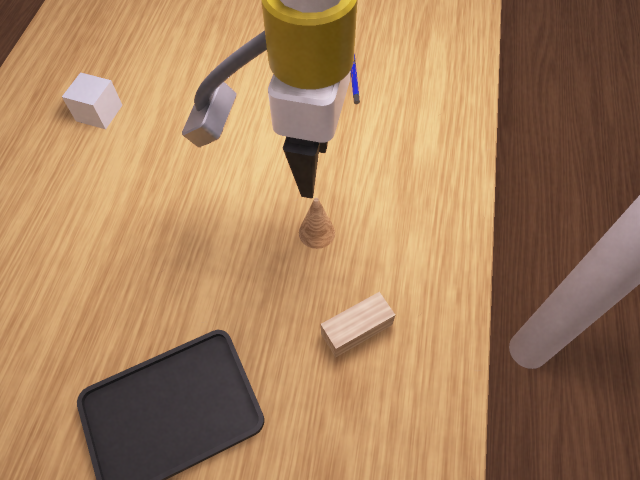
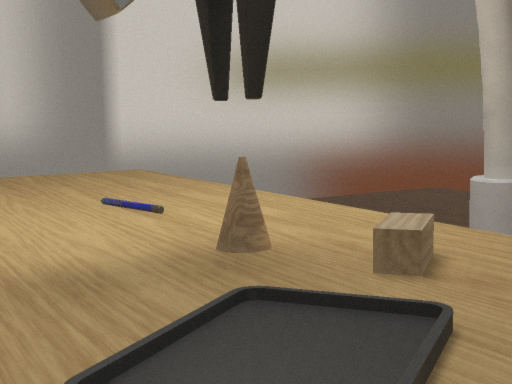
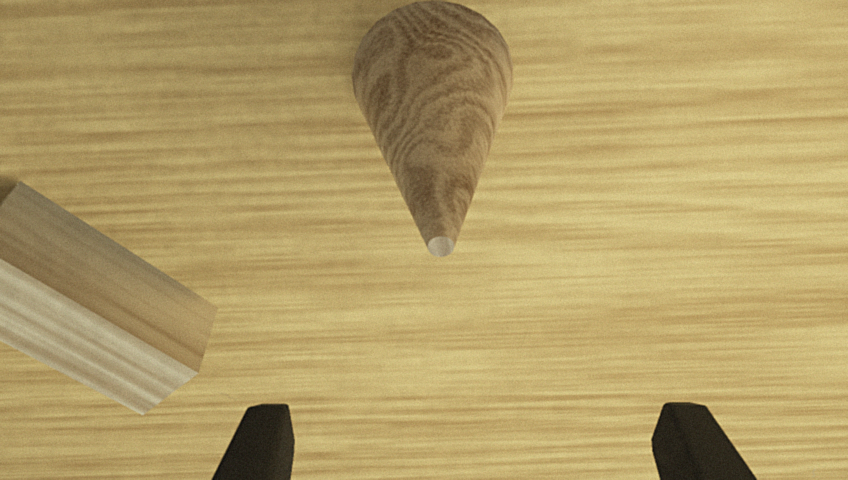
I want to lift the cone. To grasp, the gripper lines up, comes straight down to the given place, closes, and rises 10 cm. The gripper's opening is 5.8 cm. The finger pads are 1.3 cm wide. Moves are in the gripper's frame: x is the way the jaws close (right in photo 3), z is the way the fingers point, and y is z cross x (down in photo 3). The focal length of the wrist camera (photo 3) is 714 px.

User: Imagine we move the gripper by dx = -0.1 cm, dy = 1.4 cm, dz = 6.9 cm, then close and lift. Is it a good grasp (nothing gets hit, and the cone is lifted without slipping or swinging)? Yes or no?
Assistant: No
